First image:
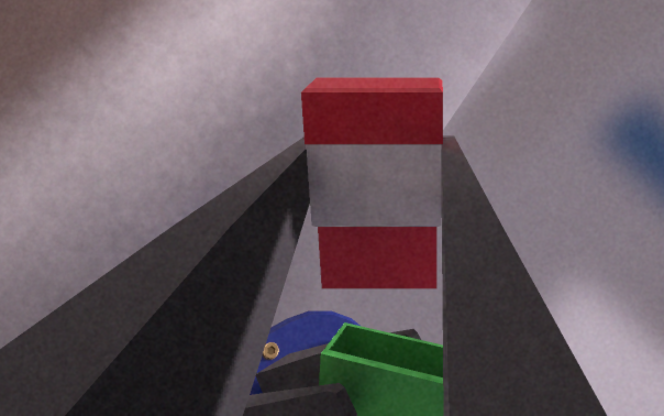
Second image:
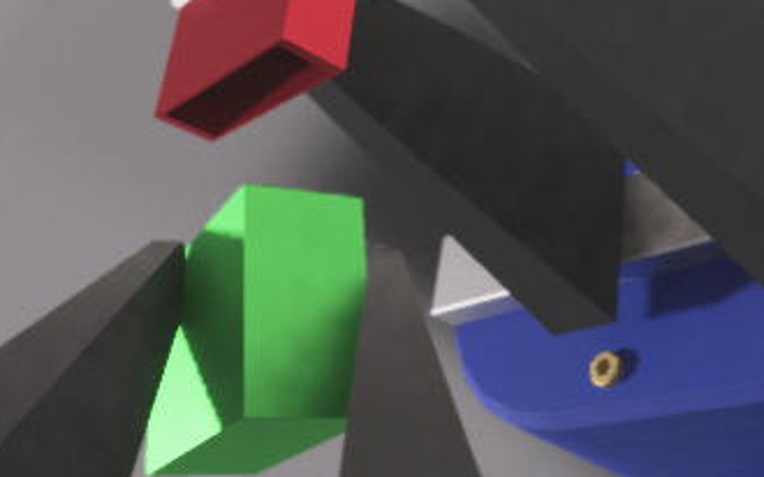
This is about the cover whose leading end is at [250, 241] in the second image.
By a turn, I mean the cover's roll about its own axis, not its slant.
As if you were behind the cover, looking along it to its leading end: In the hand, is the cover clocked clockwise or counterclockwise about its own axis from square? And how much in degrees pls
27° clockwise
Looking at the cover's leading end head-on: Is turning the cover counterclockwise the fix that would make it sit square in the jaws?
no
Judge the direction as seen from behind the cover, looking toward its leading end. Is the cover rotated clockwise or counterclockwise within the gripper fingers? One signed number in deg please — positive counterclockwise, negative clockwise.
-27
